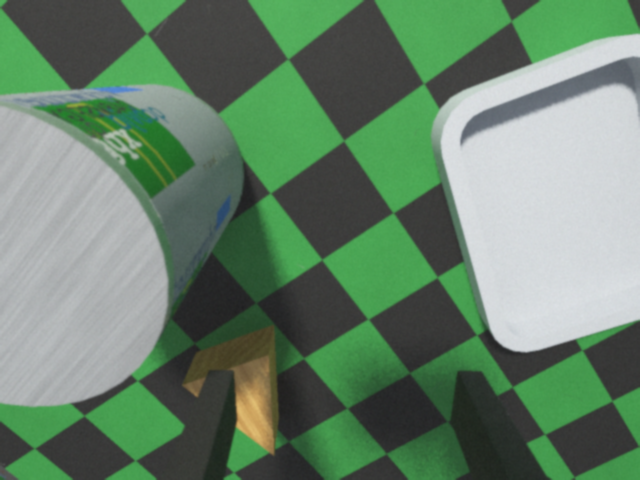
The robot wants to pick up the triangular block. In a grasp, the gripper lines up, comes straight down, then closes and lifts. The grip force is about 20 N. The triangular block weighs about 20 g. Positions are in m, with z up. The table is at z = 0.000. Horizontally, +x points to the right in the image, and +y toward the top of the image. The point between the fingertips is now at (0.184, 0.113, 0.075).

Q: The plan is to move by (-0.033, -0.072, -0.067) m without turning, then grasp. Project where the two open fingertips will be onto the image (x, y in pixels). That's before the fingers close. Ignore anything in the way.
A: (204, 419) and (343, 420)

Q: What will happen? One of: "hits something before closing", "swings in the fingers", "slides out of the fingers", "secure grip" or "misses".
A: secure grip

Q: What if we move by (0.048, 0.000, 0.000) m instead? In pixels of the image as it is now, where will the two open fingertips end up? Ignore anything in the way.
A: (374, 395) and (591, 396)
